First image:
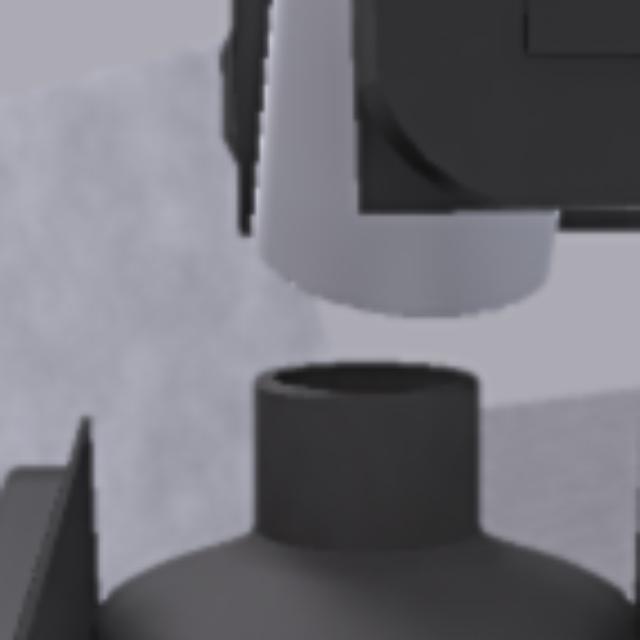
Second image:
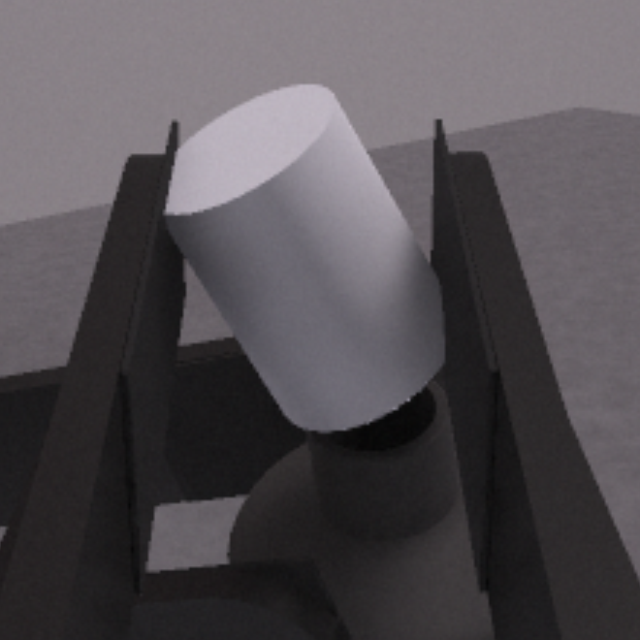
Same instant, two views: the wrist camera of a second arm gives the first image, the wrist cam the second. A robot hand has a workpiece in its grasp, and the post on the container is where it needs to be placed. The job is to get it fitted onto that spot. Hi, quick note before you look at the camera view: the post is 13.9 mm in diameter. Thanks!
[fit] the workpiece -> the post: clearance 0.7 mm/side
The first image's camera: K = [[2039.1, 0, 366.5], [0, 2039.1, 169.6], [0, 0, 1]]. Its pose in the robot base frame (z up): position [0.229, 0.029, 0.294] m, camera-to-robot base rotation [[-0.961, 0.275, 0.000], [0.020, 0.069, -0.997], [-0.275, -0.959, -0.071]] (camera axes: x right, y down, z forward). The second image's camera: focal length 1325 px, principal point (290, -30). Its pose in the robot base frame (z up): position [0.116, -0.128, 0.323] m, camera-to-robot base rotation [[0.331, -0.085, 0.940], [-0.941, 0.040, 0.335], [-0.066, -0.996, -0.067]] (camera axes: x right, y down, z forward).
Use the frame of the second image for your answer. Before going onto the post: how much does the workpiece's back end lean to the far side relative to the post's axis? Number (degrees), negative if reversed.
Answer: 1
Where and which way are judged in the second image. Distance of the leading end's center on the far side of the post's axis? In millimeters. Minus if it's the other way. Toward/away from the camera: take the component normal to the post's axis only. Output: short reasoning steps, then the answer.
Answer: The second image: leading end at (369, 358), post at (376, 410)
The first image: leading end at (401, 252), post at (366, 376)
Let g be the gap along the axis, d the offset away from the second image's camera, and s the offset to the right in the second image
s ≈ 0.0 mm
In the second image it looks 4.5 mm out along the axis: 0.79 g + 0.61 d = 4.5
In the first image it looks 2.1 mm across the axis (right is positive): -0.94 d - 0.35 s = 2.1
Solving: g = 7.4 mm, d = -2.2 mm
=> -2.2
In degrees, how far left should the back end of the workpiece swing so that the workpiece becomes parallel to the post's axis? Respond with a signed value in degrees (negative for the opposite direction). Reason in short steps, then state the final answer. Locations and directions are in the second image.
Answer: Leading end at (369, 358)
20 mm back along its center line: (264, 184)
If it were straight, that would be at (341, 163)
The difference has a component of 78.9 px left
At about 11.56 px/mm, that's 78.9 / 11.56 = 6.8 mm
Its back end leans asin(6.8 / 20) = 20° that way, so its leading end points right
=> -20
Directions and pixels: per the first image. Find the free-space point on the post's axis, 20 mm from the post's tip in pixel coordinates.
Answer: (366, 44)
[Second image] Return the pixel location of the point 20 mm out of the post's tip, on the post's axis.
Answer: (350, 226)
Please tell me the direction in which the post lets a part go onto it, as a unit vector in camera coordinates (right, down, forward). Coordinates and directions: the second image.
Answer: [0.14, 0.93, 0.33]
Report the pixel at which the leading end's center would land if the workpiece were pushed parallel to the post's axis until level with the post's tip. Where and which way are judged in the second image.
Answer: (378, 425)
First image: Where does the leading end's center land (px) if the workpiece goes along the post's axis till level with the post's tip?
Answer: (401, 374)
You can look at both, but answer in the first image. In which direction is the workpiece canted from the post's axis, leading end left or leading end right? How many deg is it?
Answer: left, 6°
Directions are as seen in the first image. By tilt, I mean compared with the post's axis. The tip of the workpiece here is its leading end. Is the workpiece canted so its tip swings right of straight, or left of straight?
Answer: Left
